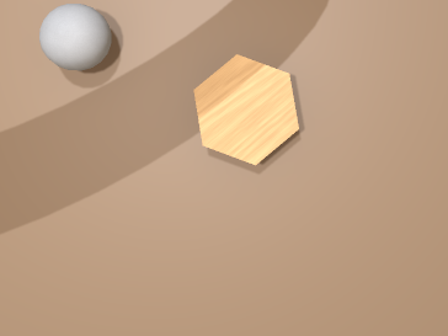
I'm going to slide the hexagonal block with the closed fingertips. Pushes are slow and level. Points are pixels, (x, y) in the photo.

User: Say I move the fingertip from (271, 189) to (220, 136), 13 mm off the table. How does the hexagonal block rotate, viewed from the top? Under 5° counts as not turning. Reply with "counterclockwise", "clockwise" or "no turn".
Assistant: clockwise
